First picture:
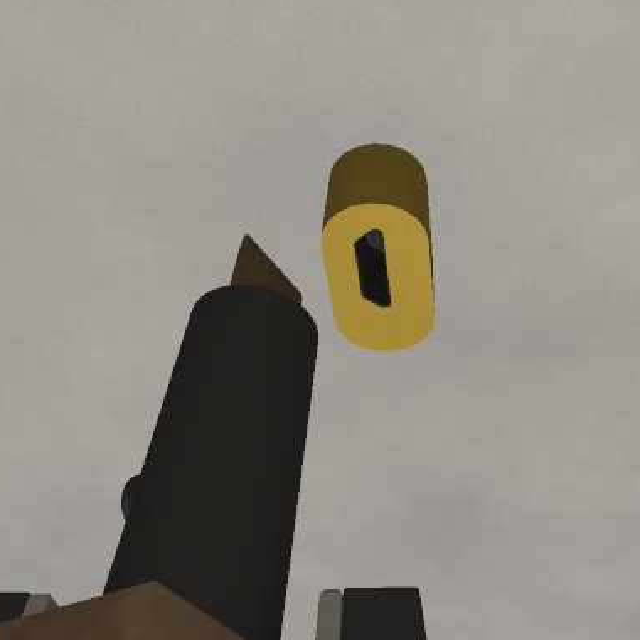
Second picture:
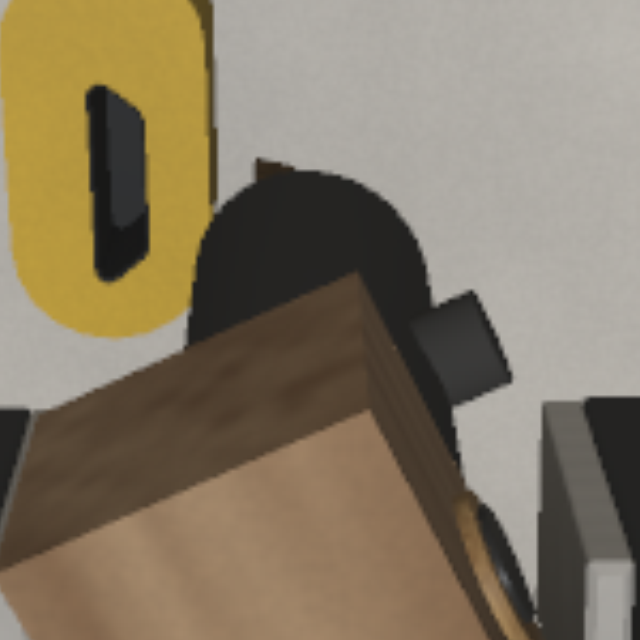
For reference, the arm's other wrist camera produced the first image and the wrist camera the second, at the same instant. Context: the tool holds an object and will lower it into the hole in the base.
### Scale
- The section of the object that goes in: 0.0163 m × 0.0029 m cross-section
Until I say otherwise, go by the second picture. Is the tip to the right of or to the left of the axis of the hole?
Right

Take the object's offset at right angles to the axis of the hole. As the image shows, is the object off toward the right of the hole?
Yes
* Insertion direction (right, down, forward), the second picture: [-0.02, -0.32, 0.95]
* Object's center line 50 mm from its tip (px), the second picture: [317, 514]
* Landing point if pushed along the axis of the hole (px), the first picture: [270, 258]

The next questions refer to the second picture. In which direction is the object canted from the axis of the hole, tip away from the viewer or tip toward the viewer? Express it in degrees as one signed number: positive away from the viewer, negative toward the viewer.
0.0

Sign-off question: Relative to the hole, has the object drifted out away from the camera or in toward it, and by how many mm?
Out away from the camera, 1.3 mm

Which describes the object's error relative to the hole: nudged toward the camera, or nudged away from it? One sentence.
It's nudged away from the camera.
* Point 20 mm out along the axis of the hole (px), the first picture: [366, 370]

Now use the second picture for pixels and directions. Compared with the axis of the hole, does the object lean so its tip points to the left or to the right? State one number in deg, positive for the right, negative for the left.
0.0

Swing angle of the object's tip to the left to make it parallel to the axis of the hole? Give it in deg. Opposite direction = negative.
0.0
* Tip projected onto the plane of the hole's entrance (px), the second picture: [310, 221]
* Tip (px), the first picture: [268, 267]
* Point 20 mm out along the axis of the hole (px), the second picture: [96, 270]

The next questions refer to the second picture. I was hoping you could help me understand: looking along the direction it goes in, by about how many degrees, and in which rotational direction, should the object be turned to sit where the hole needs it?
24.9° clockwise

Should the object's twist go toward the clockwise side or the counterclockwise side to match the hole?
clockwise
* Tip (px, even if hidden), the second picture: [310, 229]
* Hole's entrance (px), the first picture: [372, 270]
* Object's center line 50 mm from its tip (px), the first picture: [196, 599]
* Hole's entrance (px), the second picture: [118, 185]
